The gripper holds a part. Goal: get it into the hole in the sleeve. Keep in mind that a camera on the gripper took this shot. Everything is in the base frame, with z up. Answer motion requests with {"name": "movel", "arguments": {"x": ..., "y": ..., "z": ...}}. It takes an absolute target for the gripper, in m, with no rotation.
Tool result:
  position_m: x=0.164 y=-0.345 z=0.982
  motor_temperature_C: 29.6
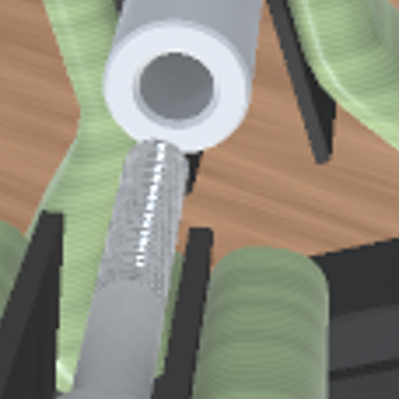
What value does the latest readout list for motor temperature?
29.6 C
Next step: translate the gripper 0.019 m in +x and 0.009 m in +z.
{"name": "movel", "arguments": {"x": 0.183, "y": -0.345, "z": 0.991}}
